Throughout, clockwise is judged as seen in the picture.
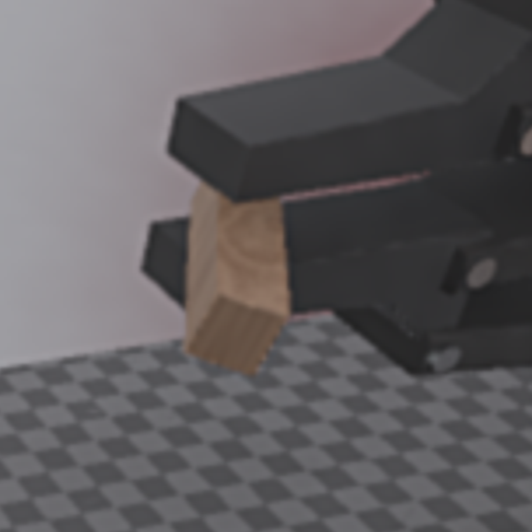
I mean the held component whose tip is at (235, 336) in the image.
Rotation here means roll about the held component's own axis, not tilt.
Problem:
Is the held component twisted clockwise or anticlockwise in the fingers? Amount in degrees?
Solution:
12.9 deg clockwise
